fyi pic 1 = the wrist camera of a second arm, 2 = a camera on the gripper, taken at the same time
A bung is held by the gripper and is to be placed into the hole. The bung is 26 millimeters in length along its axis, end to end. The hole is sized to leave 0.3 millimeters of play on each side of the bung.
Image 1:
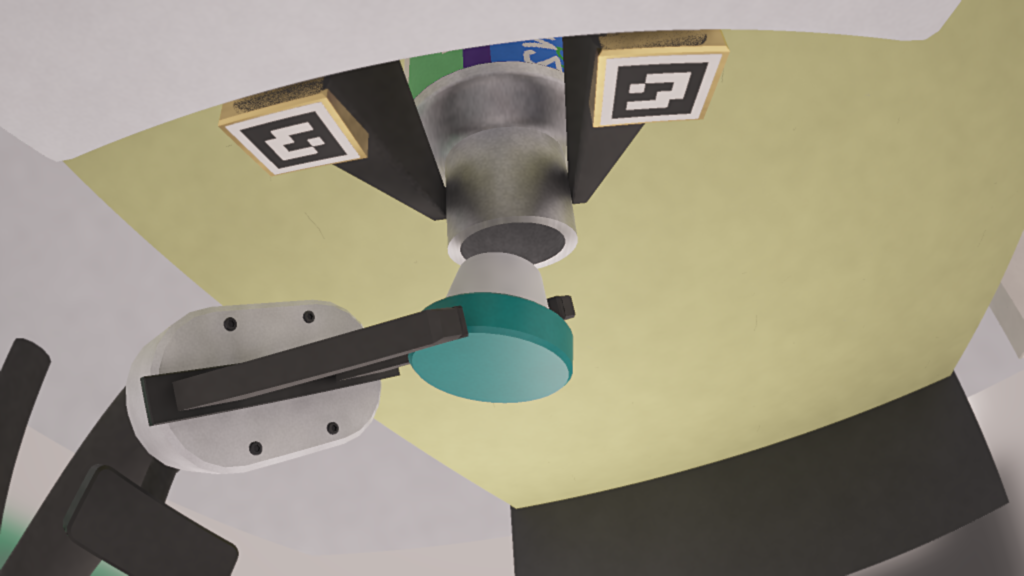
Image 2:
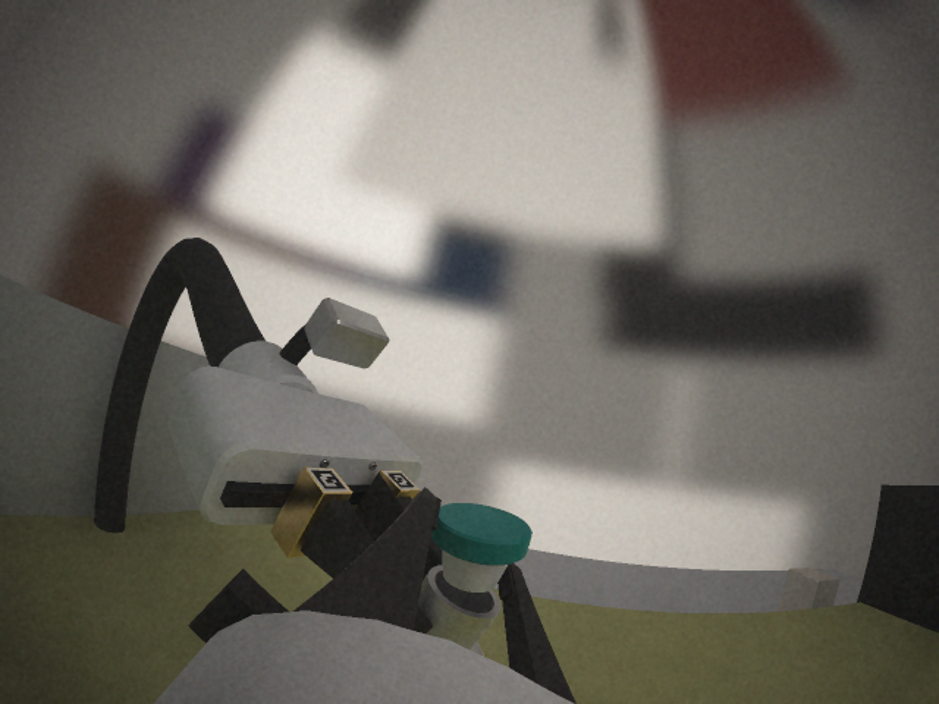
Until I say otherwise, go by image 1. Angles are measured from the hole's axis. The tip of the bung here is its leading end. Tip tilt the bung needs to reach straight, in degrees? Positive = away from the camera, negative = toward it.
-15°

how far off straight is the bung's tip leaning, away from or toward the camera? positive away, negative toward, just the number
+15°

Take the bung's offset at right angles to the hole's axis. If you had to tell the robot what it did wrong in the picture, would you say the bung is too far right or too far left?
I'd say it's too far left.

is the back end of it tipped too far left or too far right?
left

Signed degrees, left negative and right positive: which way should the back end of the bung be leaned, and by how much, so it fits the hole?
+9°

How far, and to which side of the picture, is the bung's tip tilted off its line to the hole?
9° to the right
